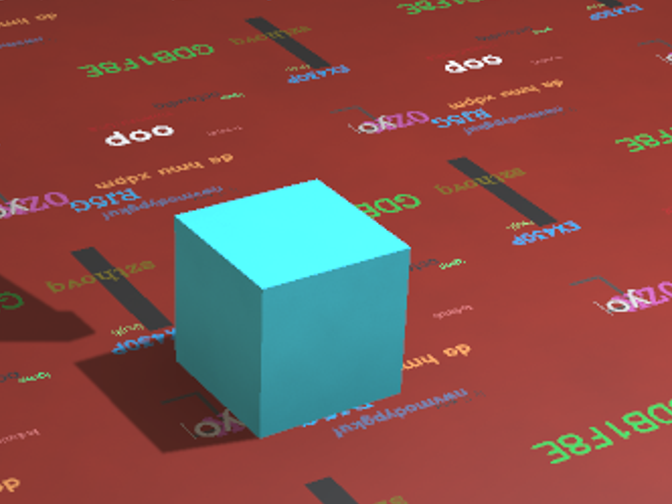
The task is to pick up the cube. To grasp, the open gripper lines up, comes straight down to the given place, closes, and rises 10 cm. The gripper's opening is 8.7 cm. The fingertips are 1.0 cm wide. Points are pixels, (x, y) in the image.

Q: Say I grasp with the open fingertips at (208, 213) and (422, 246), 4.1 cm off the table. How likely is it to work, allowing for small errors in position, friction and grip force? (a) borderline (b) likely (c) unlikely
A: c
